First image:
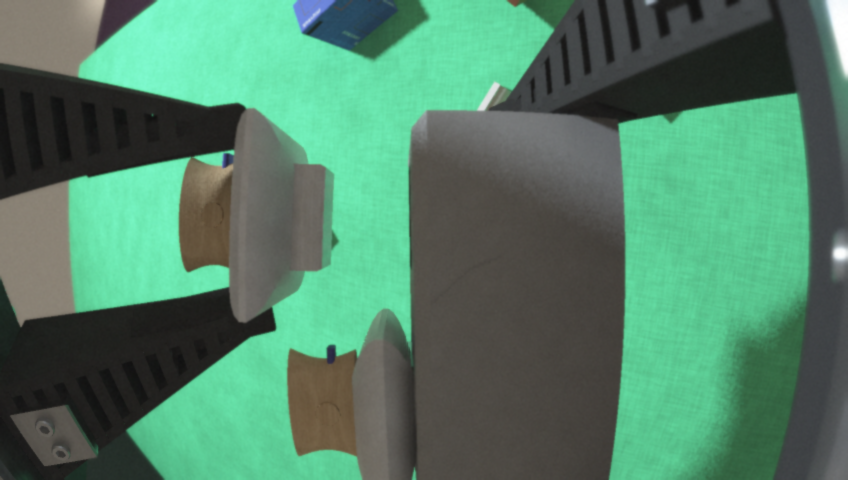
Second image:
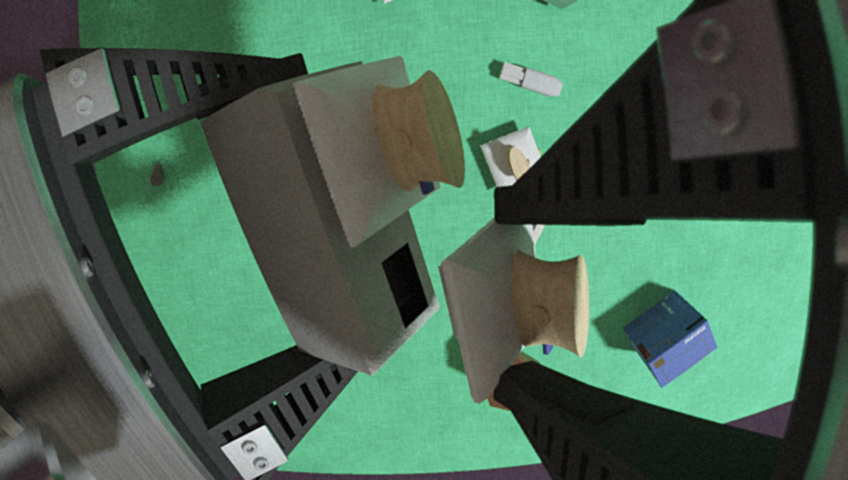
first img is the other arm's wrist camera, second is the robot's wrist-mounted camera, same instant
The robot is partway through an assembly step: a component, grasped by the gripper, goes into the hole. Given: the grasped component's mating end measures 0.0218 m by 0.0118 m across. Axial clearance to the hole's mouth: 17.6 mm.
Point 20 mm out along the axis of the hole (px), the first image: [317, 218]
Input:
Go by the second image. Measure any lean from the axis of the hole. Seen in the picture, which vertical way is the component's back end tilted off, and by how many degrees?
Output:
Down, 2.3°
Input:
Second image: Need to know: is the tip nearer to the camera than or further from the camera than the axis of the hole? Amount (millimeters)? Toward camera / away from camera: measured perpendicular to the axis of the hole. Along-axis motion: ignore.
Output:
Further, 0.1 mm
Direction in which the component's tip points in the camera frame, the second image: [-0.79, -0.06, 0.61]
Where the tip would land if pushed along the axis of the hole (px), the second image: [406, 285]
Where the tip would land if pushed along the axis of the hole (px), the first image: [409, 217]
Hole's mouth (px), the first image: [409, 217]
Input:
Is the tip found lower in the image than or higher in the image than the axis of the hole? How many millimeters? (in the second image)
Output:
Higher, 0.1 mm
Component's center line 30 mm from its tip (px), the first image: [202, 215]
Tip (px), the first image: [328, 218]
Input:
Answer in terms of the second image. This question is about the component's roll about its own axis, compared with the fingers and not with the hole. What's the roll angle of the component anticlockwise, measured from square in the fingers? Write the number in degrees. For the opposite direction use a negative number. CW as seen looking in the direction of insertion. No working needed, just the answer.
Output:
22.0
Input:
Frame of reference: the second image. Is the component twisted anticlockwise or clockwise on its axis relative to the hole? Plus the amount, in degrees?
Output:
Clockwise, 2.1°
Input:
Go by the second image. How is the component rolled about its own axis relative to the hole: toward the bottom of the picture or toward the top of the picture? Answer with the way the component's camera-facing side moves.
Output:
Up
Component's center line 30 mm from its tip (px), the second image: [567, 307]
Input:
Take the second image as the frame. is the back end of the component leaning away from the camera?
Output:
yes
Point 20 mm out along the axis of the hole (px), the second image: [465, 292]
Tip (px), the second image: [457, 291]
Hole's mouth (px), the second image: [406, 286]
